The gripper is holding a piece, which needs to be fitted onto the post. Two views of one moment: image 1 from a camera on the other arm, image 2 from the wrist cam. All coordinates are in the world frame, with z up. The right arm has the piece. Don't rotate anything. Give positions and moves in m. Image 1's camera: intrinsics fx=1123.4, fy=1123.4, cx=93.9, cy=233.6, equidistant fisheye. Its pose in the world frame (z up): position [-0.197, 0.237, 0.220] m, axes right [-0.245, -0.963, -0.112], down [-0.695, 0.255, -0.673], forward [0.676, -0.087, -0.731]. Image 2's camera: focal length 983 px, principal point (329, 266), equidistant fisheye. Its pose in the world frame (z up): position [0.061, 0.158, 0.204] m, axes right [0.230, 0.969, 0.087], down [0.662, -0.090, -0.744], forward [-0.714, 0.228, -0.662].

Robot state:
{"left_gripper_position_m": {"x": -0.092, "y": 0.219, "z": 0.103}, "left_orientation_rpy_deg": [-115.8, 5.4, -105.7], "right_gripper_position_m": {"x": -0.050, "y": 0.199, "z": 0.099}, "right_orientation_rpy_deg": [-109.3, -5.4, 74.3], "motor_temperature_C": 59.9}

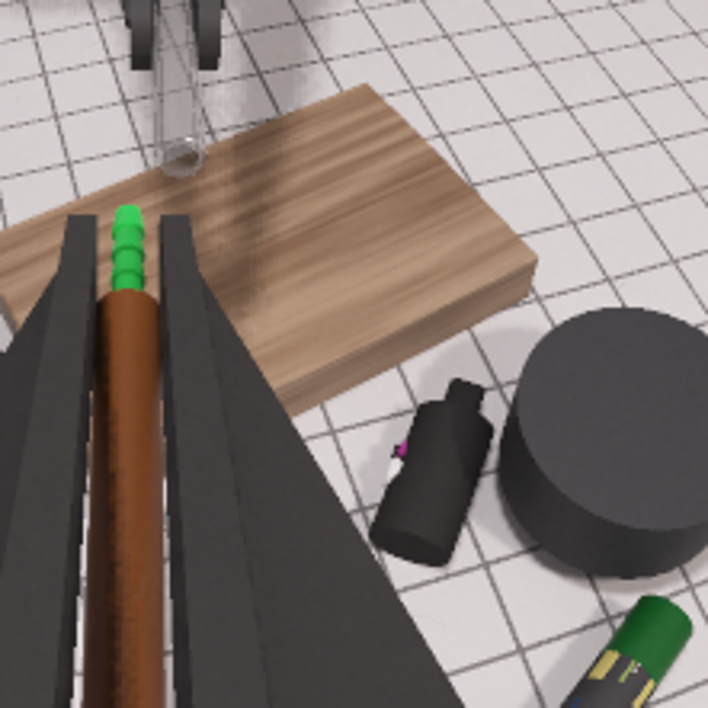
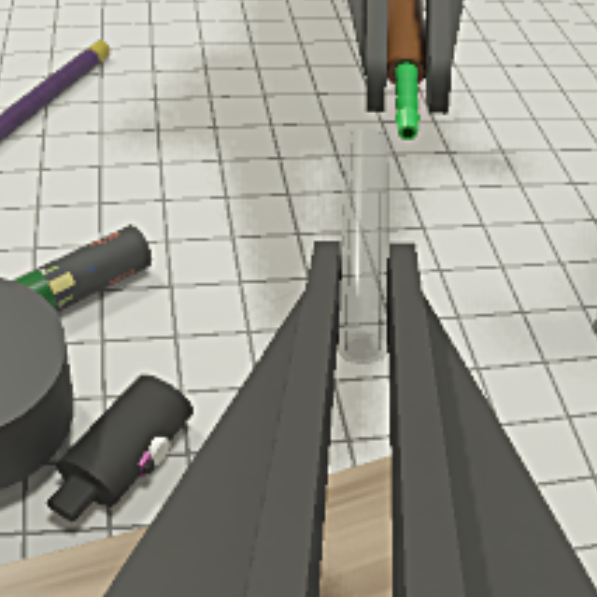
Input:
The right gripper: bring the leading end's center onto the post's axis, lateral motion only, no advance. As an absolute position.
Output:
{"x": -0.048, "y": 0.207, "z": 0.096}
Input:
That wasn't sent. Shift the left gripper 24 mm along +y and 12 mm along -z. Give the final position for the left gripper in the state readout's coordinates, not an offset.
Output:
{"x": -0.092, "y": 0.243, "z": 0.091}
